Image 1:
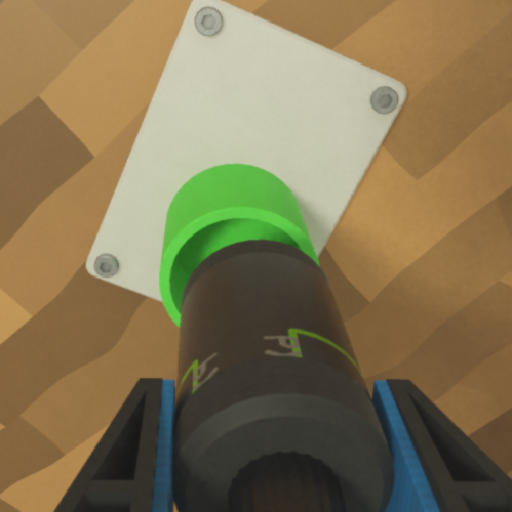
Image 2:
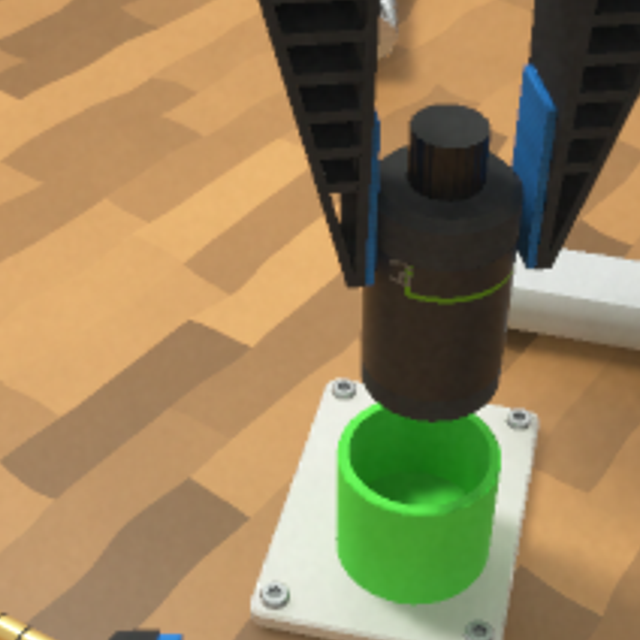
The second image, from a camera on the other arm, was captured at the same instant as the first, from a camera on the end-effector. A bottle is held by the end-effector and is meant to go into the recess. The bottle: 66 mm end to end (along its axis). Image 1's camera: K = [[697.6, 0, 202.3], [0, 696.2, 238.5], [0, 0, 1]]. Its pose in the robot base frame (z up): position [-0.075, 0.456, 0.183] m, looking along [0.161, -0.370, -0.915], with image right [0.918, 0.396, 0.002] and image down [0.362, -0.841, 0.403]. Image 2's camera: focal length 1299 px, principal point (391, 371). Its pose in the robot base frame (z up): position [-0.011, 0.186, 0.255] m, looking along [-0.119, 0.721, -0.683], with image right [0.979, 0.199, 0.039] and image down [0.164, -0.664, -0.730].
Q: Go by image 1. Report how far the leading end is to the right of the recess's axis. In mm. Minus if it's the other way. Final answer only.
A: 3.0
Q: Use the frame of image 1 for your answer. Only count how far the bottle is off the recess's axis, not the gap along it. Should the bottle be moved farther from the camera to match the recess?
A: Yes
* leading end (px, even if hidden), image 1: (256, 303)
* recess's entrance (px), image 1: (239, 282)
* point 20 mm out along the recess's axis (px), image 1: (244, 327)
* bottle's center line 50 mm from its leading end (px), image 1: (281, 476)
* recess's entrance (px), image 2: (419, 452)
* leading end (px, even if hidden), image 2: (429, 378)
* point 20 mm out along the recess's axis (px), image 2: (424, 389)
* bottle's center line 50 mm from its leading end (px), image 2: (444, 194)
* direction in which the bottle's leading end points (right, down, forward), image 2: [-0.04, 0.73, 0.68]
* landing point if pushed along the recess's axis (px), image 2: (425, 436)
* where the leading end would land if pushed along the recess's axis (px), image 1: (250, 264)
